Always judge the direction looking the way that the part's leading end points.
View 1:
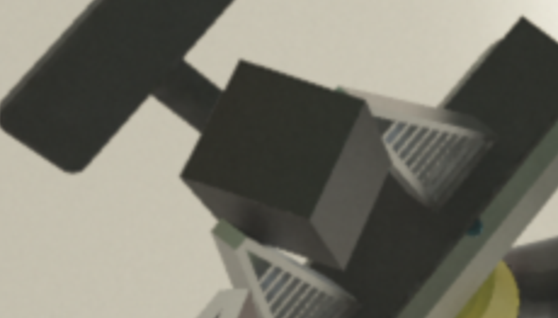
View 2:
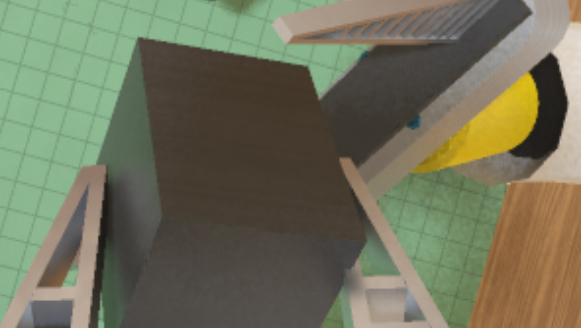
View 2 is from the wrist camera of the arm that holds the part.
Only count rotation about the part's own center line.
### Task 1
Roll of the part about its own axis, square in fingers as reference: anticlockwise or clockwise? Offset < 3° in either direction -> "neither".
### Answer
clockwise
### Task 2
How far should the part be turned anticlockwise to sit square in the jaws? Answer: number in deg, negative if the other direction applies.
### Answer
19
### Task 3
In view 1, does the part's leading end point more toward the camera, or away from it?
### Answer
toward
